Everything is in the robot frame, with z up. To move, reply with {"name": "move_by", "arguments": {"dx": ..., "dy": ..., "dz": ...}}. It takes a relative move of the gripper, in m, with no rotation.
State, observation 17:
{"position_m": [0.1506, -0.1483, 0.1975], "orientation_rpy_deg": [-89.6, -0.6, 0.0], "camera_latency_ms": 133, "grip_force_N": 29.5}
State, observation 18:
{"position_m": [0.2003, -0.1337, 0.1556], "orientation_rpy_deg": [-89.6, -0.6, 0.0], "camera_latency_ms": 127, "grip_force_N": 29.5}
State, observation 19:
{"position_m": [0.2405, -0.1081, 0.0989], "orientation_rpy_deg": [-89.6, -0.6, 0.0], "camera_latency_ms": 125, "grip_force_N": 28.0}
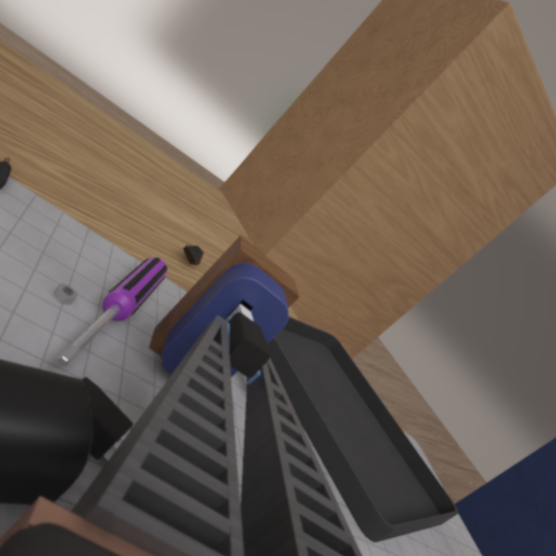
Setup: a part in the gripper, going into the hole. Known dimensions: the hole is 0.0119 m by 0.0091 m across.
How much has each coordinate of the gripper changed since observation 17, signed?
[0.0899, 0.0402, -0.0986]

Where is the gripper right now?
[0.2405, -0.1081, 0.0989]

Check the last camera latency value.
125 ms
